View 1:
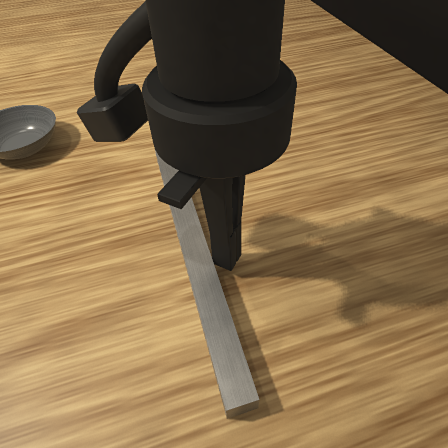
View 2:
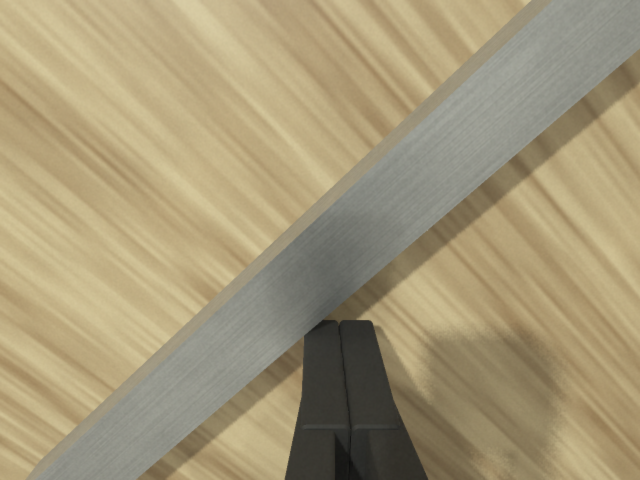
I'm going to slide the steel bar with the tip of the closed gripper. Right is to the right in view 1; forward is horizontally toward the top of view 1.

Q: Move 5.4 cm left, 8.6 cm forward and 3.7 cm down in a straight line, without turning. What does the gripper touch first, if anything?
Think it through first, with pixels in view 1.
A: Path of the gripper's tip: (227, 258) to (177, 215)
Height above the table: 1.1 cm to -2.6 cm
After 0.1 cm, a finger hits the steel bar at (211, 256).
Answer: The steel bar
